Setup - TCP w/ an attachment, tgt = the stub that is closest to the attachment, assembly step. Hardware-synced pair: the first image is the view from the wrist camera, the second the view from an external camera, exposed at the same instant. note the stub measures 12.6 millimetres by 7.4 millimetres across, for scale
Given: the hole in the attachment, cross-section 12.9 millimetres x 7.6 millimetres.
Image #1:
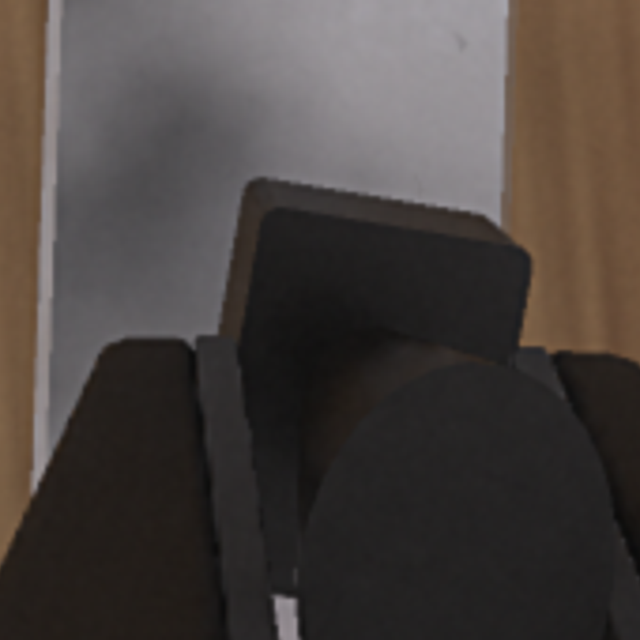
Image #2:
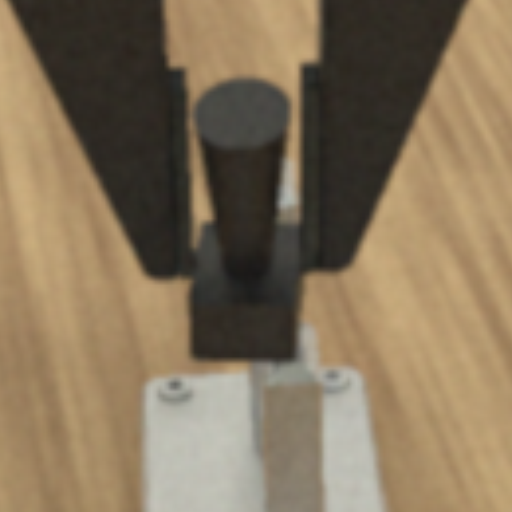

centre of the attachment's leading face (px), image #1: (339, 369)
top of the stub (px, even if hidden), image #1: (424, 449)
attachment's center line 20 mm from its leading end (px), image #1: (405, 486)
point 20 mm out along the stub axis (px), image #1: (508, 558)
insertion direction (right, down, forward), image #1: [-0.04, 0.00, 1.00]
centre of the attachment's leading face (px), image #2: (249, 320)
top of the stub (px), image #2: (289, 343)
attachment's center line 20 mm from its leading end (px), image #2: (244, 188)
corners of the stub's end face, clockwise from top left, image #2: (264, 321), (308, 319), (315, 366), (269, 369)
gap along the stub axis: 1.1 mm
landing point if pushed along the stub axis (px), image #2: (249, 327)
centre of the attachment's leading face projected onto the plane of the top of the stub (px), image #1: (336, 365)
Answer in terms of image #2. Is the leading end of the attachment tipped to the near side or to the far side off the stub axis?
far side
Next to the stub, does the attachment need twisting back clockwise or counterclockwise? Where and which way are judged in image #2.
counterclockwise
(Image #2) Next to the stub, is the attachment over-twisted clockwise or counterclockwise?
clockwise
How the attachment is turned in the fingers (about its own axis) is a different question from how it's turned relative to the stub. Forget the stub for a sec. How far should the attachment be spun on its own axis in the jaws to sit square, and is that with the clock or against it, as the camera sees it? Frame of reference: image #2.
7 degrees against the clock
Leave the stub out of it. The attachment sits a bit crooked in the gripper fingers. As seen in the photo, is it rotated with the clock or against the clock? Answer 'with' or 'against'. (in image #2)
with
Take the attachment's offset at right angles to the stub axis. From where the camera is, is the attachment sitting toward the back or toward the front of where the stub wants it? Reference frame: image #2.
back
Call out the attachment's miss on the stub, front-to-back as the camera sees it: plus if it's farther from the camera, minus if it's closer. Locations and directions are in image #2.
+4.1 mm
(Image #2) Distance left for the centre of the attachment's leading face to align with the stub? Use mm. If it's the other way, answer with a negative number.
-5.0
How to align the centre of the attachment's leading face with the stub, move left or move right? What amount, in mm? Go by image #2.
5.0 mm right
